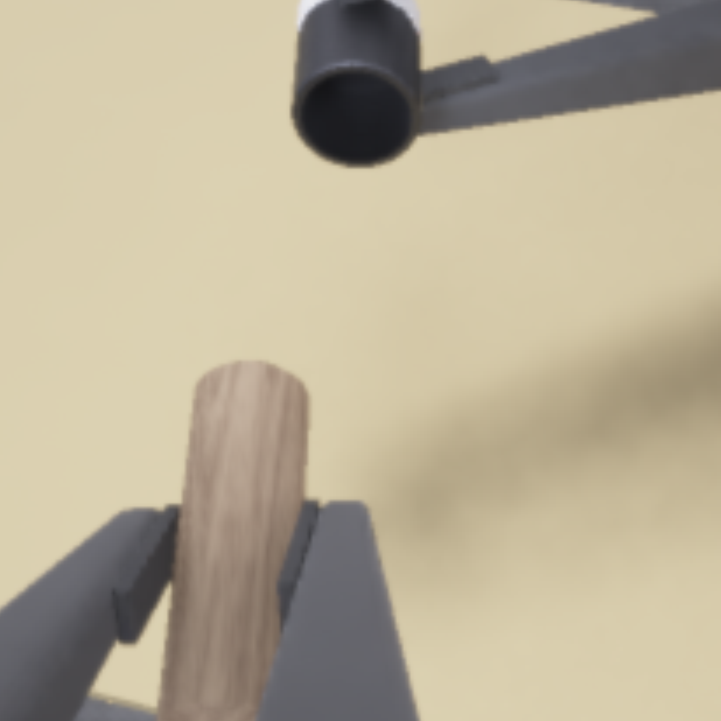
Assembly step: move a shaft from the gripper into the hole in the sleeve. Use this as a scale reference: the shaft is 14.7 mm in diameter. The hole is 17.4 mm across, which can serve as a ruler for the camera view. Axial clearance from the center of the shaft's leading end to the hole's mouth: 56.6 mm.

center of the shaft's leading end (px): [253, 387]
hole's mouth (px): [356, 118]
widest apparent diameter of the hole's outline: 112 px
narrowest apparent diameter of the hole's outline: 90 px
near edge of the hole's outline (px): [360, 72]
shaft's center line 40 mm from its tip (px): [230, 659]
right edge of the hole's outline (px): [411, 124]
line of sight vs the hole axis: 38 deg
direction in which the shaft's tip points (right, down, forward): [-0.05, -0.81, 0.59]
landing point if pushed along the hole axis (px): [278, 111]
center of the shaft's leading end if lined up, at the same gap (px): [346, 392]
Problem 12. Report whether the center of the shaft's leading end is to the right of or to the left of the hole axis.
left
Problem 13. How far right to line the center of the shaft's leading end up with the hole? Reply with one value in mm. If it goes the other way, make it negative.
12.0
